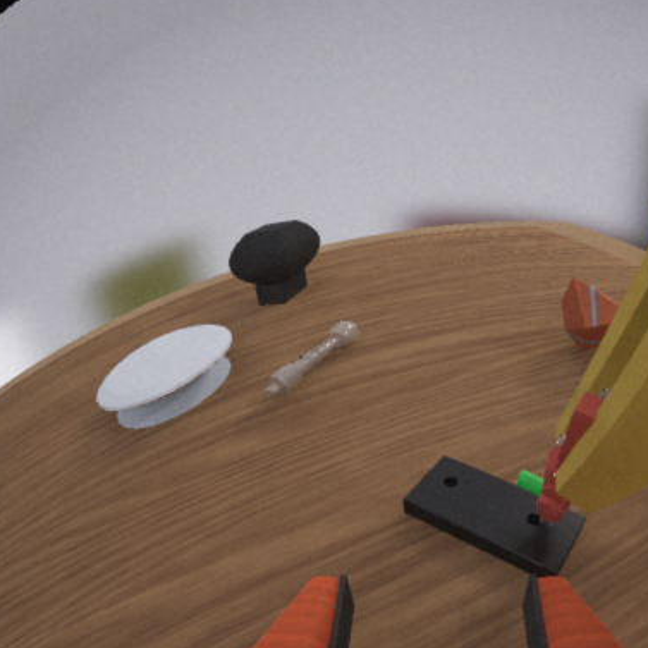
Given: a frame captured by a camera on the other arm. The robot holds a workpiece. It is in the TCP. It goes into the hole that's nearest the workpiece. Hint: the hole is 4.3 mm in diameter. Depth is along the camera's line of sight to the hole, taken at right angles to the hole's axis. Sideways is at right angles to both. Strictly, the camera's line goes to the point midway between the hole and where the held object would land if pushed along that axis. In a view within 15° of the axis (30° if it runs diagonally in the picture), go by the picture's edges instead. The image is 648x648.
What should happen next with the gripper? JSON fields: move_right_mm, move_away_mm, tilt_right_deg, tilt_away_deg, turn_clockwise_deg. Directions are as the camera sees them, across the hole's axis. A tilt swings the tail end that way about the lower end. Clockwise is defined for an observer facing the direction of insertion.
{"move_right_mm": -3.4, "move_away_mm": -0.3, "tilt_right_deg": -3, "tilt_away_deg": 9, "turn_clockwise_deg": 0}

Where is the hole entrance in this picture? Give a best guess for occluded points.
(534,519)

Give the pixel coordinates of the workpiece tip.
(547,521)

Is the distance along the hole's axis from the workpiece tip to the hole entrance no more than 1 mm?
yes

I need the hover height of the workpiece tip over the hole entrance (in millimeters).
0 mm

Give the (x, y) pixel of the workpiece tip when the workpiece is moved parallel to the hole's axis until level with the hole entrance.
(546,522)

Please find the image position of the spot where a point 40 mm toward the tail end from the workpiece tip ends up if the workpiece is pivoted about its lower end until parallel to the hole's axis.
(580,396)
